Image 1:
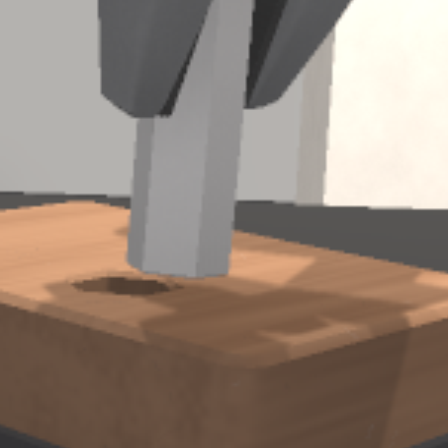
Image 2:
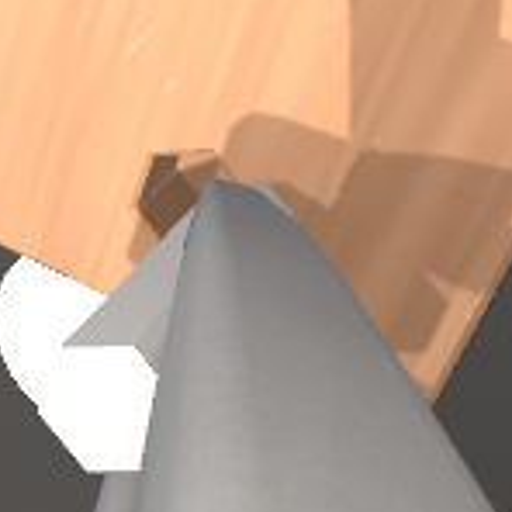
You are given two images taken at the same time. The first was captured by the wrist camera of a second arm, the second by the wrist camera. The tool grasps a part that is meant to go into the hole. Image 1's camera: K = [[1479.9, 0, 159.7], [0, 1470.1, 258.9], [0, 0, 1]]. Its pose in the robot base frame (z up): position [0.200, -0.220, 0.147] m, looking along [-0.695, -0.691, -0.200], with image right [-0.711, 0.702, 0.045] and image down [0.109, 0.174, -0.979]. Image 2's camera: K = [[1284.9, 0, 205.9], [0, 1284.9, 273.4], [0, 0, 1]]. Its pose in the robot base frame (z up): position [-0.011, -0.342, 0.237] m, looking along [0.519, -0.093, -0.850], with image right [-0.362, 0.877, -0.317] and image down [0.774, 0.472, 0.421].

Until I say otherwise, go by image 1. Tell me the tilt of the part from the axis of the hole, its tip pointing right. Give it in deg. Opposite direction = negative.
-2
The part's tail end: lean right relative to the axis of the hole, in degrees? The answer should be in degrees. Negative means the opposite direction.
2
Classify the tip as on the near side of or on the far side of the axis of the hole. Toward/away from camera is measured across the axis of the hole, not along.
near side
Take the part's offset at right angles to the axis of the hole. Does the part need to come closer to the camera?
No.
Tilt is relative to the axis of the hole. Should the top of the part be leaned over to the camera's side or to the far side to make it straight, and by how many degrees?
To the camera's side, 3 degrees.
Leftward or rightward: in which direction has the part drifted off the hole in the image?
Rightward
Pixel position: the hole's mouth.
(123, 282)
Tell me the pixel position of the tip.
(176, 269)
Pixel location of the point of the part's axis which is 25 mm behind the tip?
(193, 82)
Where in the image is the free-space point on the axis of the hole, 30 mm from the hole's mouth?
(132, 61)
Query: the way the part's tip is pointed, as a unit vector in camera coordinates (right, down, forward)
[-0.08, 0.98, 0.15]
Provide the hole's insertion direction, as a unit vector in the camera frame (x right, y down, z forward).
[-0.05, 0.98, 0.20]
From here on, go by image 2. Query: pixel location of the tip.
(248, 234)
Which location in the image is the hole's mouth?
(190, 207)
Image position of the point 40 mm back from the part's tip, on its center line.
(126, 388)
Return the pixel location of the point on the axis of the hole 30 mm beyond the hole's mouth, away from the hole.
(92, 320)
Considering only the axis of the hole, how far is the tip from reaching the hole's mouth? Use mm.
3.0 mm
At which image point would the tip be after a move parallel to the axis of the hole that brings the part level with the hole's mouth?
(255, 224)
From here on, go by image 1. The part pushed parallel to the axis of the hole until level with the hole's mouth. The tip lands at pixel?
(175, 291)
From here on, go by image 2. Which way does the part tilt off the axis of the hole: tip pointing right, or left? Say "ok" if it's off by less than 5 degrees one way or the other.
ok
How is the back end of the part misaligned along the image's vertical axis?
Tilted up
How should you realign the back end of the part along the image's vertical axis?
Tilt it down
